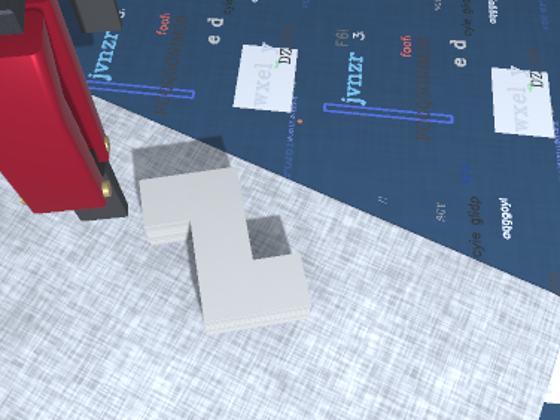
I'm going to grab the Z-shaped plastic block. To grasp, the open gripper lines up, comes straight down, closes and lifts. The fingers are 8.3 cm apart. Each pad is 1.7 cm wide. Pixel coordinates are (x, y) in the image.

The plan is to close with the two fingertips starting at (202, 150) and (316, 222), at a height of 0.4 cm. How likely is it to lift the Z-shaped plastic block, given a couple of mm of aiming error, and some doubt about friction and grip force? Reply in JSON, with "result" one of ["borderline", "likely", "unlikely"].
{"result": "unlikely"}
